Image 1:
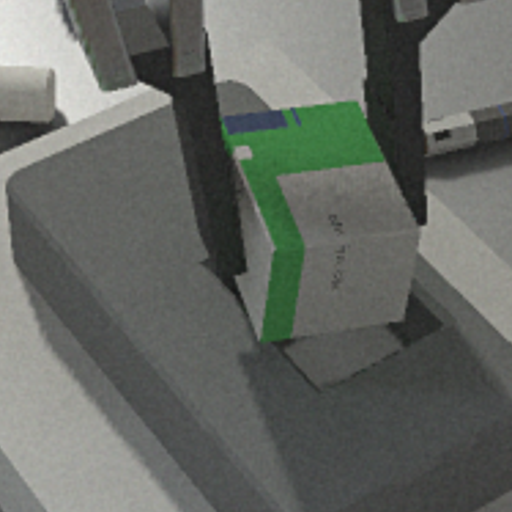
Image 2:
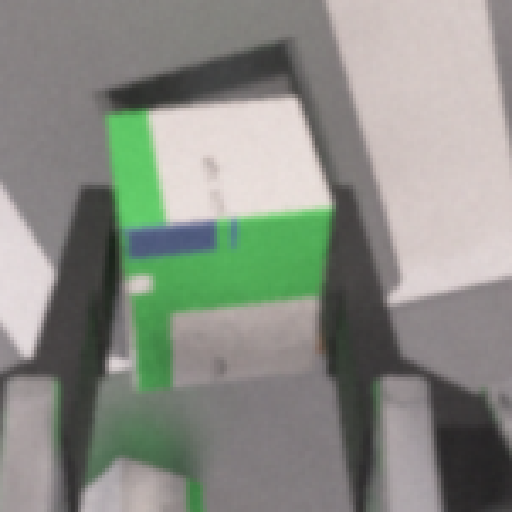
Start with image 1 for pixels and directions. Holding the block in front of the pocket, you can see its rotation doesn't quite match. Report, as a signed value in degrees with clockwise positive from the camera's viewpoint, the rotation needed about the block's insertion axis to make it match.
-17.3 degrees
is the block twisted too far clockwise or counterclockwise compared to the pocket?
clockwise
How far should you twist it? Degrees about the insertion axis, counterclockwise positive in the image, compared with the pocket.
+17.3
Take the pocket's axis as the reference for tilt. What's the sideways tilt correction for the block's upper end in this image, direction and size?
Left, 5.7°
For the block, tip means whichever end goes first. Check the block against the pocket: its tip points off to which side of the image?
Left
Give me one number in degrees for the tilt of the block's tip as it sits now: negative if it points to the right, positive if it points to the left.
+5.7°
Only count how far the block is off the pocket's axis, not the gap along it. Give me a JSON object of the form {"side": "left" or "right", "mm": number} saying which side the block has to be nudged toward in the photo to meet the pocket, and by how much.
{"side": "right", "mm": 5.6}
